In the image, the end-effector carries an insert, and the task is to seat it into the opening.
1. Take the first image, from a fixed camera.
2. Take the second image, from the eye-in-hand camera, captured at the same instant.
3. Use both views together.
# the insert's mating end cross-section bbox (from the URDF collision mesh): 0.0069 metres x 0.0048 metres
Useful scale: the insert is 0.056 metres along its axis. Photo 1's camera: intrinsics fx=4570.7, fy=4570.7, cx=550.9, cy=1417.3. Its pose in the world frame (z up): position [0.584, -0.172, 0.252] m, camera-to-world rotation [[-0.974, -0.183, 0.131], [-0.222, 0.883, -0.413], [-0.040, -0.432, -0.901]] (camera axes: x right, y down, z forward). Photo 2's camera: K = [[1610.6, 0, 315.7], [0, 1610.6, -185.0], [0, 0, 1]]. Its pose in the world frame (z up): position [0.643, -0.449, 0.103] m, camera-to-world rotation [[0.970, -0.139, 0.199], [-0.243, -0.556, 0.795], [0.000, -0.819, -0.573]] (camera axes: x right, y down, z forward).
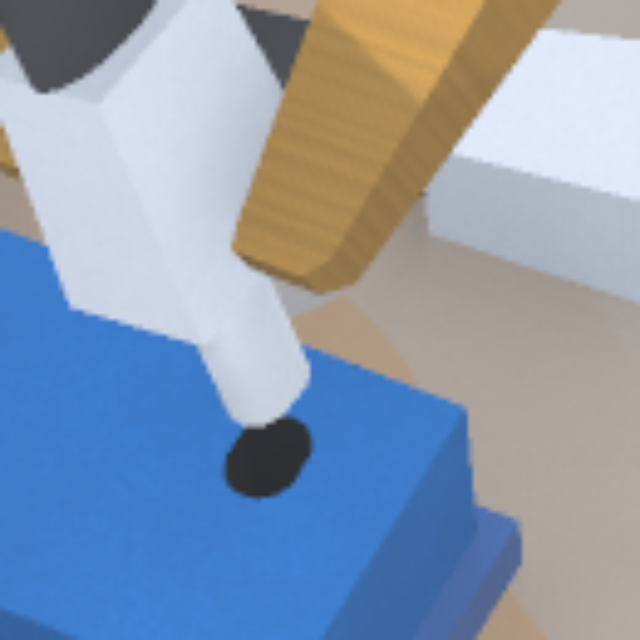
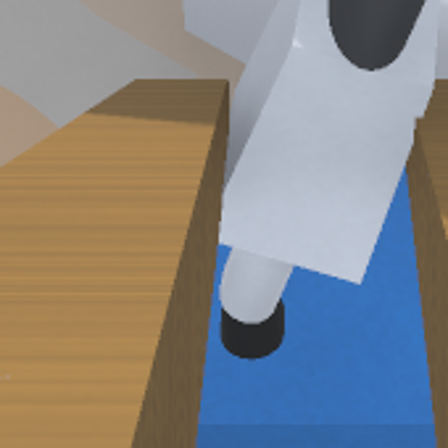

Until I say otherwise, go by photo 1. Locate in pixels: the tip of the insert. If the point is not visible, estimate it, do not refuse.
(270, 392)
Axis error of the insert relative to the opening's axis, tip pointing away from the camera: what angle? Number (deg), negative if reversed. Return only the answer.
-11
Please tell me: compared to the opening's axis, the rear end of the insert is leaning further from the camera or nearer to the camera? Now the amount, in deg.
11 degrees further
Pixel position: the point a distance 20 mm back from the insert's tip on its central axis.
(171, 177)
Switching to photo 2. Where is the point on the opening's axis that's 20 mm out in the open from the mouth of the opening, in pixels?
(246, 157)
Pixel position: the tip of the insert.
(248, 289)
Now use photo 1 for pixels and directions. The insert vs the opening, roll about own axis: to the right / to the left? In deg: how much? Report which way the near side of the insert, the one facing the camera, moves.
7 degrees left
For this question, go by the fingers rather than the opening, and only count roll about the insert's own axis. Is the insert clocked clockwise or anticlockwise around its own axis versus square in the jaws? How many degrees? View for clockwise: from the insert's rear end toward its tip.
7 degrees clockwise
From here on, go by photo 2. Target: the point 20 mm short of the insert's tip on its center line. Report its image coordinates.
(317, 128)
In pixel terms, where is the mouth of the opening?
(252, 321)
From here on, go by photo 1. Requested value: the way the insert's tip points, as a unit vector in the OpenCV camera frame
[0.28, 0.54, 0.79]
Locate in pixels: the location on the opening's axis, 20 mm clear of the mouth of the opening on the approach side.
(239, 271)
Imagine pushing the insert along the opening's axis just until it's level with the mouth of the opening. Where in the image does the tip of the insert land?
(278, 444)
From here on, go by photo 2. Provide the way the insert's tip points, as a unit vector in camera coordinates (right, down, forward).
[-0.28, 0.77, 0.57]
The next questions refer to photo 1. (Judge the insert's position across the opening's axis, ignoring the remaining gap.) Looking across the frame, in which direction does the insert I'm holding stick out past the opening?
To the right.
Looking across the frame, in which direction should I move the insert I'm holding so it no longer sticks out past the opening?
To the left.
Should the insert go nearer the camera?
Yes
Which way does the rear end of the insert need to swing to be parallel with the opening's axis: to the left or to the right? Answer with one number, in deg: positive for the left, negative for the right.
-13
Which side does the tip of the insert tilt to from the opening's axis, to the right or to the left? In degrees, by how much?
13 degrees right
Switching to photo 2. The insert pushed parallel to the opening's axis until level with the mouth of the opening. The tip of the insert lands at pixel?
(250, 334)
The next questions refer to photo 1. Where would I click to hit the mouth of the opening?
(268, 456)
